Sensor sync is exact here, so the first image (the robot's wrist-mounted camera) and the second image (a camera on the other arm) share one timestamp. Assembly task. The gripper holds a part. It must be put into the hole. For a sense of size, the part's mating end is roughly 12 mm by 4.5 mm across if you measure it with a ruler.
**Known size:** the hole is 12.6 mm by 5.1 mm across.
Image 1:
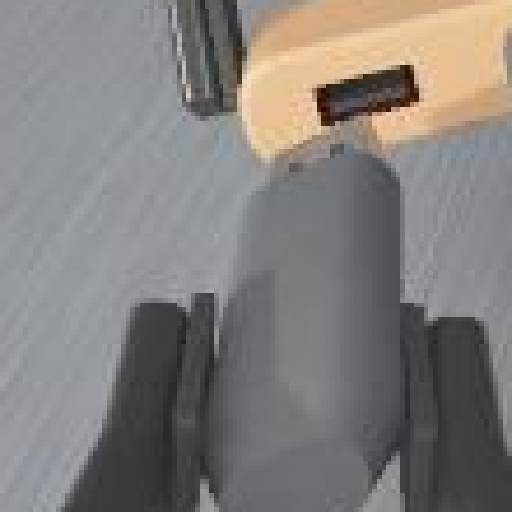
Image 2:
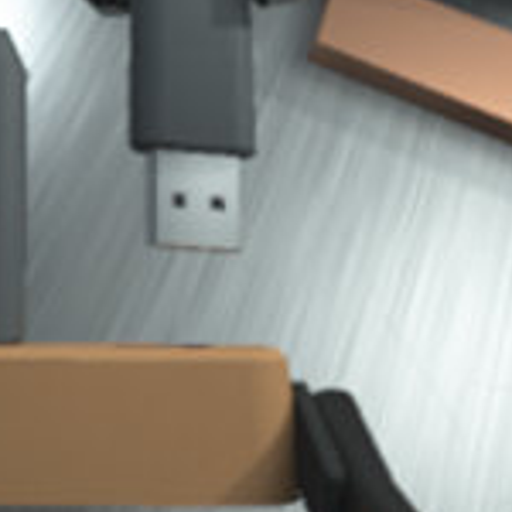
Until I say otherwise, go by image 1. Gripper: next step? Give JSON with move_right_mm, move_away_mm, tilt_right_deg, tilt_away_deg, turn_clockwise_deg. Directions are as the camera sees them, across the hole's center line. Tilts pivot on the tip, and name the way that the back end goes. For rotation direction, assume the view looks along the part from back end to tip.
{"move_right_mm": 4.6, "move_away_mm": -1.2, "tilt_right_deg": 2, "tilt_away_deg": -2, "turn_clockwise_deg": 11}
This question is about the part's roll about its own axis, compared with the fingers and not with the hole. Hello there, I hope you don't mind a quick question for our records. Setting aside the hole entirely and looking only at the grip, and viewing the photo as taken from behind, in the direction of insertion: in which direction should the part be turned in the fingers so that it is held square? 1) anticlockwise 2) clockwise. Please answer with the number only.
2
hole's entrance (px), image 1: (366, 95)
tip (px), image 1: (328, 149)
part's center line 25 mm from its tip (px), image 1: (315, 283)
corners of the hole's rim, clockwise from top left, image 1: (311, 87), (411, 62), (422, 102), (322, 127)
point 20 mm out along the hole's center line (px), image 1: (369, 177)
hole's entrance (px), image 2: (161, 346)
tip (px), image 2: (193, 249)
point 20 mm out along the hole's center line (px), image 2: (154, 179)
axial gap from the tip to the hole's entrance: 11 mm
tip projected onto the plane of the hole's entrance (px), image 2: (198, 346)
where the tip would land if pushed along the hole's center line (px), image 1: (329, 104)
